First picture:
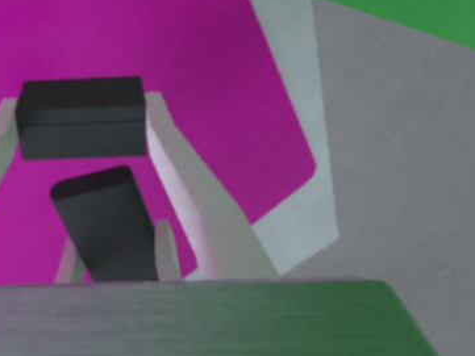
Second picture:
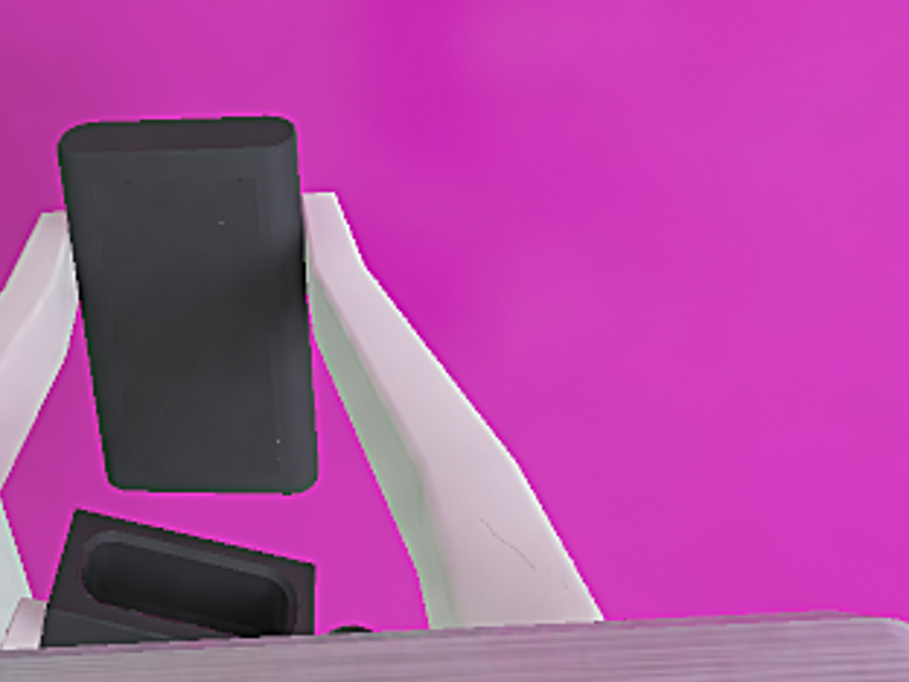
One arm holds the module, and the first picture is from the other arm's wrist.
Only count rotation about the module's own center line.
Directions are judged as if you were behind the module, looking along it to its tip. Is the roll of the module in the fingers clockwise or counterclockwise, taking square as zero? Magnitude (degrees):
clockwise, 6 deg
